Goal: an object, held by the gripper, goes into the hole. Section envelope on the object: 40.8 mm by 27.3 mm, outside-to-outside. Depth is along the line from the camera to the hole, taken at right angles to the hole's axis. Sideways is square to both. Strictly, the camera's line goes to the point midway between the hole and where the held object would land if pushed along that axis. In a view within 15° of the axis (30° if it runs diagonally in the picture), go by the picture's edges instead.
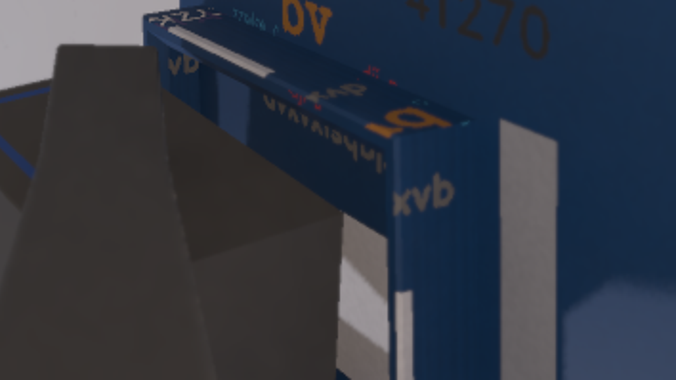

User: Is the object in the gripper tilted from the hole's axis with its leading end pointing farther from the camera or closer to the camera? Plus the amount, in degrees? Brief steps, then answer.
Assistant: If it were straight, the object would be seen about 63° from end-on
It's seen about 60° from end-on
Its tail end leans 63 - 60 = 3° closer to the camera, so its leading end points farther from the camera
Final answer: farther, 3°
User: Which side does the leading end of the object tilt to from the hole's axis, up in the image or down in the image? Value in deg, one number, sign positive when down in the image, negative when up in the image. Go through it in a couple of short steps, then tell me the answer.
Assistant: Leading end at (218, 235)
10 mm back along its center line: (143, 259)
If it were straight, that would be at (140, 254)
The difference has a component of 5.3 px down in the image
At about 9.54 px/mm, that's 5.3 / 9.54 = 0.6 mm
Its tail end leans asin(0.6 / 10) = 3° that way, so its leading end points up in the image
Final answer: -3
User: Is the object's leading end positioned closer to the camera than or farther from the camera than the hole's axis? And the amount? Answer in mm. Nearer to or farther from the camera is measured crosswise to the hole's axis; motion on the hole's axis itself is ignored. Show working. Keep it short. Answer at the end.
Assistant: Leading end at (218, 235), hole at (251, 226)
Gap along the axis ≈ 3.4 mm
Pushed straight in, it lands at (244, 229)
Its miss has a component of 7.4 px farther from the camera
Scale that way ≈ 4.14 px/mm
Offset = 7.4 / 4.14 = 1.8 mm
Final answer: farther, 1.8 mm
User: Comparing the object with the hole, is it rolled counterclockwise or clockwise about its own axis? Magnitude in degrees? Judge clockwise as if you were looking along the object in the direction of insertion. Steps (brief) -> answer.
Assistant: Across its leading end, its midline runs from (216, 339) to (221, 126)
Matched to the hole, that would run from (225, 347) to (212, 121)
So it's rolled about 7° clockwise
Final answer: clockwise, 7°
